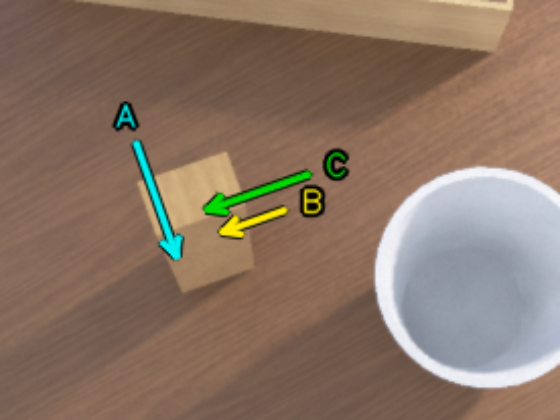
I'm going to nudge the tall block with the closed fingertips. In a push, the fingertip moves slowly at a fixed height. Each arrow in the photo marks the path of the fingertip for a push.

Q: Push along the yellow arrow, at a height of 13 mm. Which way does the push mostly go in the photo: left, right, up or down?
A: left

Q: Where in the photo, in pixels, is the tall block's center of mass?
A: (202, 229)

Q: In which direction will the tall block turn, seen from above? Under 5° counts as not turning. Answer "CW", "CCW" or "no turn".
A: CCW
